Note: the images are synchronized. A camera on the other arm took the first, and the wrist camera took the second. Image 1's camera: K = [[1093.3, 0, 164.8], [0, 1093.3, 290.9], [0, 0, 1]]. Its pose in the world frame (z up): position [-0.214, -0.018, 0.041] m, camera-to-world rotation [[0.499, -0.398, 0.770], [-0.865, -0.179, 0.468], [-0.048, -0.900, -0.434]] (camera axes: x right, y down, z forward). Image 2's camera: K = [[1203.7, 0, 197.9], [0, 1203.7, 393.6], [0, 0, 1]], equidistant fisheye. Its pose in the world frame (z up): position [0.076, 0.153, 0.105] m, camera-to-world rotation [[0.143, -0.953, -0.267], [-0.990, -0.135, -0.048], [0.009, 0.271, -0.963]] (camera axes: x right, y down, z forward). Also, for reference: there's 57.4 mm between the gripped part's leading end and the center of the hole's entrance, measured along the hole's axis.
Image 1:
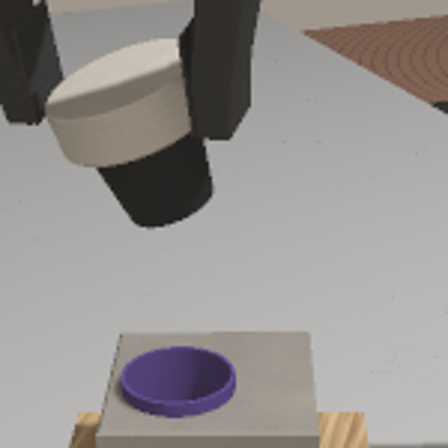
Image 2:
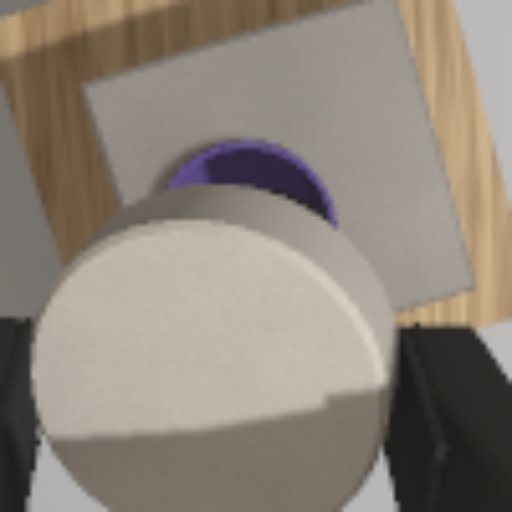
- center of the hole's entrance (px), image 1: [177, 374]
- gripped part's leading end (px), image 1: [171, 202]
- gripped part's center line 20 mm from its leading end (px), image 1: [147, 144]
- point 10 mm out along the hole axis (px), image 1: [176, 346]
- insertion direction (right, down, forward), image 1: [0.05, 0.90, 0.43]
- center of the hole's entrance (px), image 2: [246, 232]
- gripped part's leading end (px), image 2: [263, 269]
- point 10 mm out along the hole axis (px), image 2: [249, 239]
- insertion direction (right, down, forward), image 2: [-0.01, -0.27, 0.96]
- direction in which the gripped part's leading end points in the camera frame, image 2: [0.23, -0.47, 0.85]
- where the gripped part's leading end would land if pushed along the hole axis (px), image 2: [245, 220]
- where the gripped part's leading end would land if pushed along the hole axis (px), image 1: [180, 370]
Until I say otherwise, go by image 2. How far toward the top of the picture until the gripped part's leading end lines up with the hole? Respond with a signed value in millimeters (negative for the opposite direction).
-2.4
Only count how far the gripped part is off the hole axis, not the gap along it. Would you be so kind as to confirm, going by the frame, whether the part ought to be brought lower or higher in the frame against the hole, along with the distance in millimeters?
Lower, 2.4 mm
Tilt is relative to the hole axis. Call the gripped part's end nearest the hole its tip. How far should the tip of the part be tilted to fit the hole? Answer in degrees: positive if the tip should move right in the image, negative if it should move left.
-14°
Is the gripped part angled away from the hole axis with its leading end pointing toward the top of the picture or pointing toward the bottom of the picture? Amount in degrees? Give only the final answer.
13° up
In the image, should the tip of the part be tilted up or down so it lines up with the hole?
down
